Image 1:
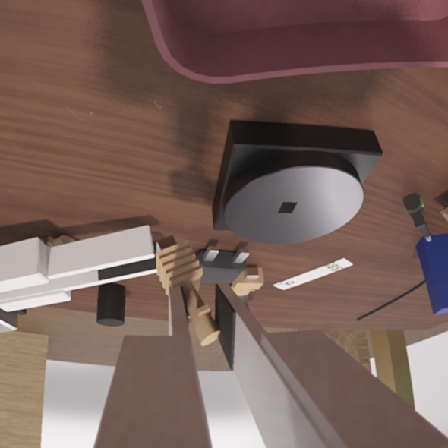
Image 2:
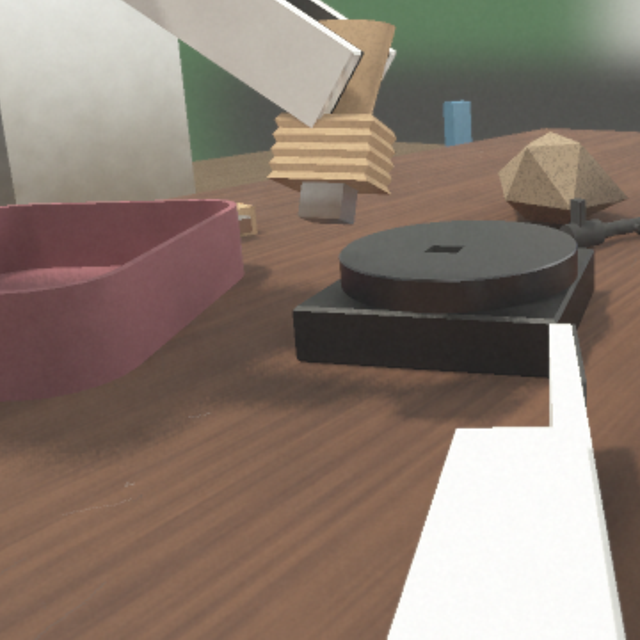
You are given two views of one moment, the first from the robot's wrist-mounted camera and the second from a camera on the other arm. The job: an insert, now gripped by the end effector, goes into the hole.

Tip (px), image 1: [164, 242]
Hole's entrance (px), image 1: [287, 207]
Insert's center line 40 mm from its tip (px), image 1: [205, 327]
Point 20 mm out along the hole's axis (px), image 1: [294, 244]
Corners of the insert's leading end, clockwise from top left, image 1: [156, 240], [171, 234], [171, 244], [156, 250]
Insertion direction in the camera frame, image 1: [-0.01, -0.87, 0.49]
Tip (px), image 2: [326, 221]
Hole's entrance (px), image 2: [444, 249]
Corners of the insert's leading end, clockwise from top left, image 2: [298, 217], [338, 219], [352, 224], [314, 223]
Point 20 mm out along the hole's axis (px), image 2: [441, 183]
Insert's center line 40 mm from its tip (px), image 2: [347, 47]
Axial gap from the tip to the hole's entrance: 21.7 mm
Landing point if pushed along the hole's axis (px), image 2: [333, 316]
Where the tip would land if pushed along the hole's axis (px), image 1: [164, 199]
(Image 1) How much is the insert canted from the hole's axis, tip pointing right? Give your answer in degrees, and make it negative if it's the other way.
-23
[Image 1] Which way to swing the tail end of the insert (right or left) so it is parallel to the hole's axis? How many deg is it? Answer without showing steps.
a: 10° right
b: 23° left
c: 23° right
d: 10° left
b
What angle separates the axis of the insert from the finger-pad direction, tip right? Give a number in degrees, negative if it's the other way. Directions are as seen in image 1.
-23
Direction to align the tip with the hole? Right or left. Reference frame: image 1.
Right
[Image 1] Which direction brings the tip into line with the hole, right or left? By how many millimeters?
Right, 56.9 mm
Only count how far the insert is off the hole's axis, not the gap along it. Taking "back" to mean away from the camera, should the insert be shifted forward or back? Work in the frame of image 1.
back
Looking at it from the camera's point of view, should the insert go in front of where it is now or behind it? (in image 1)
behind
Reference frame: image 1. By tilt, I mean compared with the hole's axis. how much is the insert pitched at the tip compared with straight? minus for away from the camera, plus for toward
+5°
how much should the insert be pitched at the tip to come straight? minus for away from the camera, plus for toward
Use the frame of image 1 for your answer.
-5°
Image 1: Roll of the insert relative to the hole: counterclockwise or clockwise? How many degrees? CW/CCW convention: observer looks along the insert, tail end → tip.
0°
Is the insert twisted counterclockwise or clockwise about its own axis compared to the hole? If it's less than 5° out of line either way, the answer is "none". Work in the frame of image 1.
none
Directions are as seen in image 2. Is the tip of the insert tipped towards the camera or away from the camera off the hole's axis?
Towards
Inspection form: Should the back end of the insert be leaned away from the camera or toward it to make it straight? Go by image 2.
The back end should be leaned 21° toward the camera.
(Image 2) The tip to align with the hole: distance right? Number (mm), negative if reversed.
28.6
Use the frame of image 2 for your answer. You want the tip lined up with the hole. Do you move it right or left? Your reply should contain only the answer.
Right
